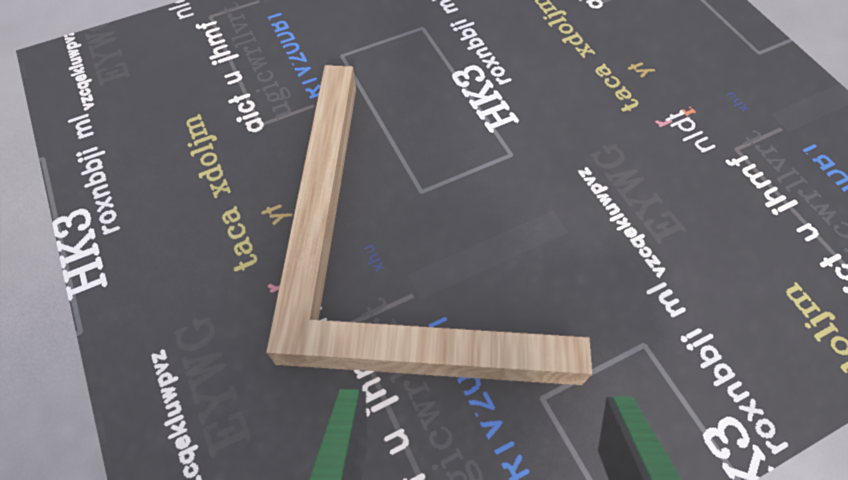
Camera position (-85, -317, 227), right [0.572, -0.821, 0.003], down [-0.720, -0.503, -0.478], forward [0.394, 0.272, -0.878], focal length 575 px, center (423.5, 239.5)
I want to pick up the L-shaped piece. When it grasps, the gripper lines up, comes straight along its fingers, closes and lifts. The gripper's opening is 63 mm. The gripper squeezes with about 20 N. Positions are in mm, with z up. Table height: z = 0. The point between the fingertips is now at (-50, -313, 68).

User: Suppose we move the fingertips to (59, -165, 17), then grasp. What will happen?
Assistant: It's held firmly, and lifts cleanly.

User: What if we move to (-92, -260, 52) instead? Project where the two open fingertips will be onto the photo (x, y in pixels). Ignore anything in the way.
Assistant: (139, 445) and (356, 450)
